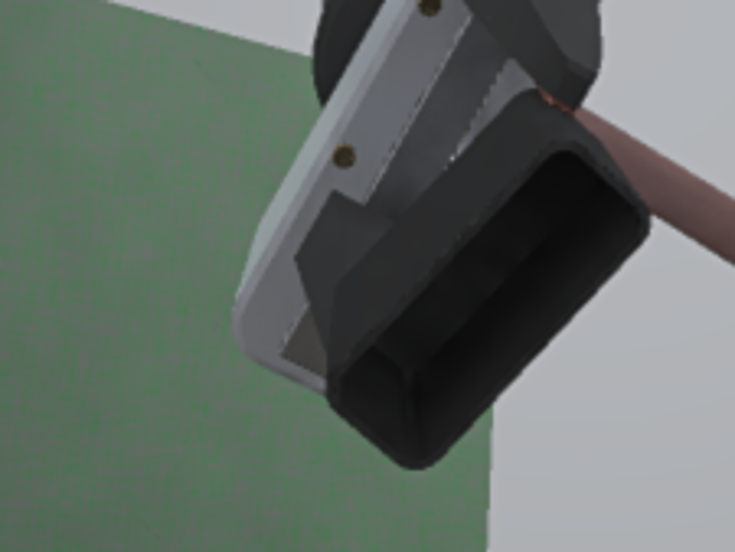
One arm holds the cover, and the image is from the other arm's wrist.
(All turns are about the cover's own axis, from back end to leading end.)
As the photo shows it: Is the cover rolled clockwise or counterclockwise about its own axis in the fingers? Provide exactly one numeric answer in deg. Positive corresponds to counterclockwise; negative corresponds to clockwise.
-14
